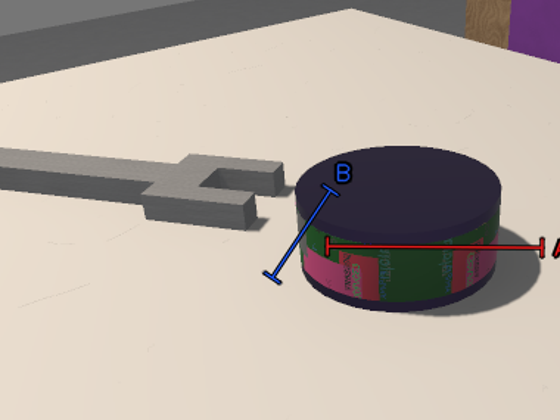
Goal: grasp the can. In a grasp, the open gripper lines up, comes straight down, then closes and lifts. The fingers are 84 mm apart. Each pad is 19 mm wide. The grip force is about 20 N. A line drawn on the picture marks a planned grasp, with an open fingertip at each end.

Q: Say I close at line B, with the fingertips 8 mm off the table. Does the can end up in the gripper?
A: No
